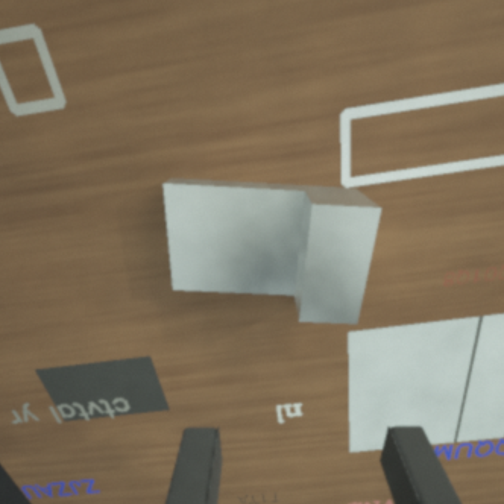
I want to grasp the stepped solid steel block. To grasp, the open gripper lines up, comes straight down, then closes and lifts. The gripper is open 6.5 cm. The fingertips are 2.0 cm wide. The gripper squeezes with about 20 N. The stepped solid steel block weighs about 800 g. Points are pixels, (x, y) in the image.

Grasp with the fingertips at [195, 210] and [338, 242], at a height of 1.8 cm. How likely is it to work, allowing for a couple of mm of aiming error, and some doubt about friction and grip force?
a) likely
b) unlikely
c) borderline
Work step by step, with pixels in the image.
Way in: a finger hits the stepped solid steel block at [373, 243].
Answer: b
